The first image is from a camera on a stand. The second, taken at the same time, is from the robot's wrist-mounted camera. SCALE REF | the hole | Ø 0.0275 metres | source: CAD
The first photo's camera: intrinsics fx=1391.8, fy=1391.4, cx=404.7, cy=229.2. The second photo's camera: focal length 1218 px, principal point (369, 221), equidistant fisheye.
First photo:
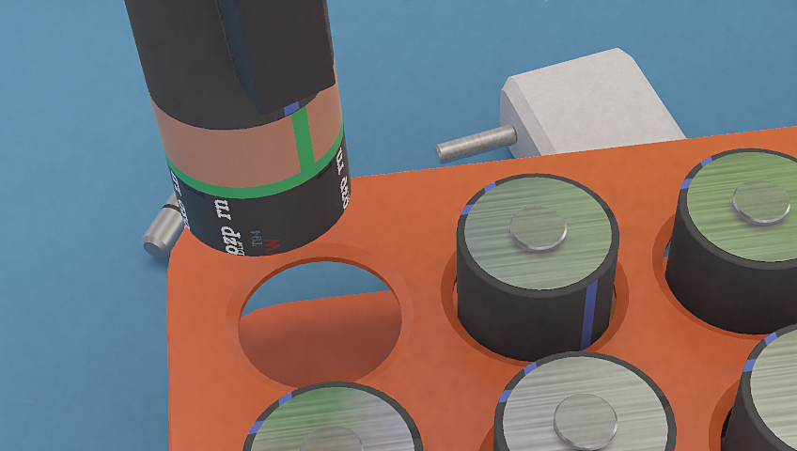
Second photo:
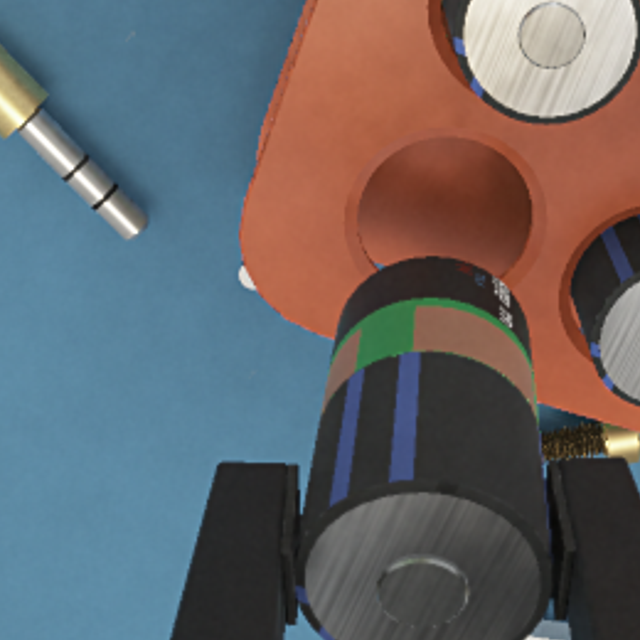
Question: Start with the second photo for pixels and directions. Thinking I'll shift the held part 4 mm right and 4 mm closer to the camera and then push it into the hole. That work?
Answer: Not yet. Swing the held part's rear end 3.9° right, pivoting on its leading end. Then make that move, and push it straight in.
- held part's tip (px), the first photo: (265, 194)
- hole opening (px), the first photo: (319, 315)
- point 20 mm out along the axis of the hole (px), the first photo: (308, 239)
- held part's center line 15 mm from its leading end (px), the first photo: (251, 120)
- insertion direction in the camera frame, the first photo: [0.04, 0.64, 0.76]
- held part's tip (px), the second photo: (432, 342)
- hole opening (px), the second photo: (446, 223)
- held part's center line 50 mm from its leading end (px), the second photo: (422, 586)
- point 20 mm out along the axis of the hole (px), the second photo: (454, 280)
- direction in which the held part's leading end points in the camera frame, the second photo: [0.06, -0.40, 0.92]
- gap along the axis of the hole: 30 mm
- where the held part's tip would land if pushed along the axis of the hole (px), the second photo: (423, 250)
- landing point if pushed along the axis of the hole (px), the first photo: (285, 311)
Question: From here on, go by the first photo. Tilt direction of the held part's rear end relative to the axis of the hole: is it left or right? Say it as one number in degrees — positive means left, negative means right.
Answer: 1.3
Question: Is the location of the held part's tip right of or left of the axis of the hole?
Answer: left
